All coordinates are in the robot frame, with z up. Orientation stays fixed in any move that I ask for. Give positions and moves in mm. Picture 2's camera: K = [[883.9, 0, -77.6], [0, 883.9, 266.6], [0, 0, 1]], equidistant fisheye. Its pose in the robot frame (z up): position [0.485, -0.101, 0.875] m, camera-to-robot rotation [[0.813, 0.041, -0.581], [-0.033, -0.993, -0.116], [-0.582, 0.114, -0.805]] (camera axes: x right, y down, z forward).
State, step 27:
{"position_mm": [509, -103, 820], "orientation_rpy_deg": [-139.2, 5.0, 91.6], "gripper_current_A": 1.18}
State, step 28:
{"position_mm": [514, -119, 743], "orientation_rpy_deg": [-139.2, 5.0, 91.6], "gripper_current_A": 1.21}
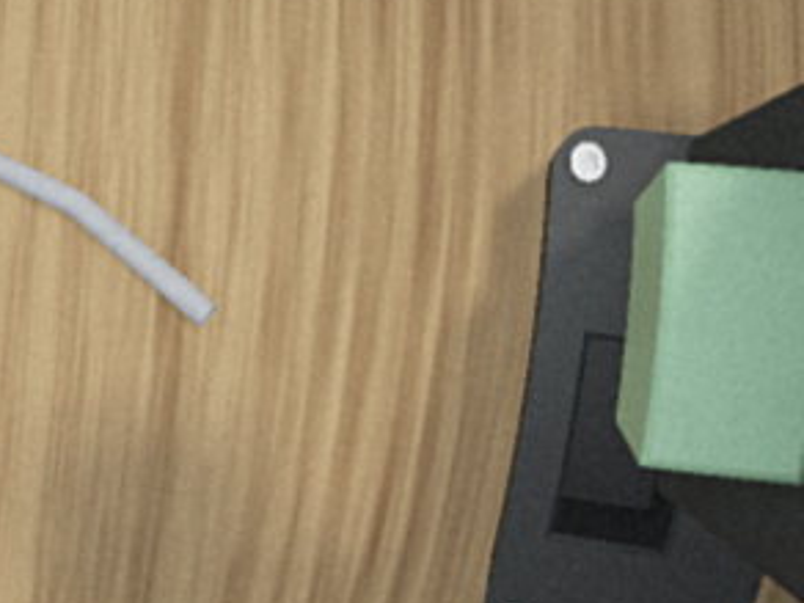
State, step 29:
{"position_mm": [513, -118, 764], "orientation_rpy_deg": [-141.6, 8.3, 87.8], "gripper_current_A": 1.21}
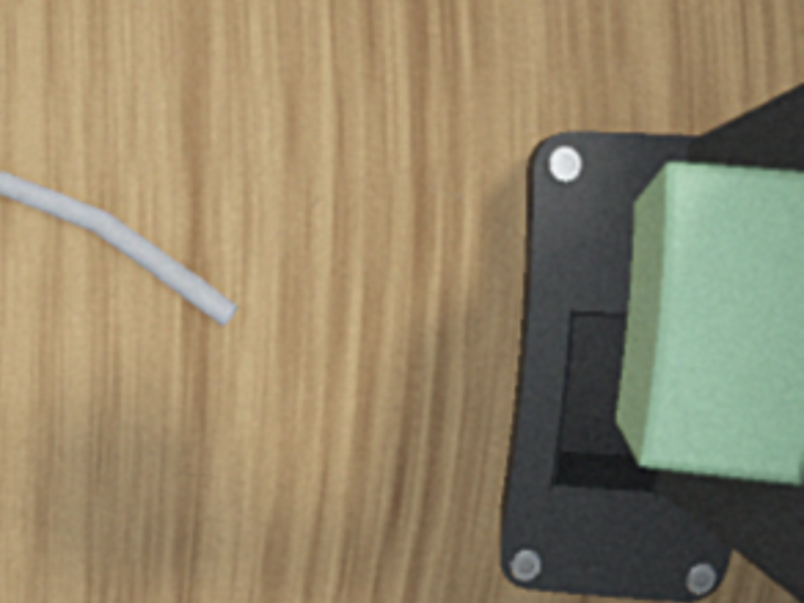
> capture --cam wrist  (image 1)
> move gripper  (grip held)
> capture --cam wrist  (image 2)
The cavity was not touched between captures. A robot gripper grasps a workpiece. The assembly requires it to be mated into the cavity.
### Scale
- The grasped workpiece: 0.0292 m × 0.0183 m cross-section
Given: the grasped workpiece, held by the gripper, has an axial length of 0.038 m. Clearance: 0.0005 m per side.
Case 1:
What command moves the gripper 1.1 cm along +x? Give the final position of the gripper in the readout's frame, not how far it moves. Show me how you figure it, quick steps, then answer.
Now at [513, -118, 764]
Move by [11, 0, 0]
x: 513 + 11 = 524
y: -118 + 0 = -118
z: 764 + 0 = 764
Final answer: [524, -118, 764]
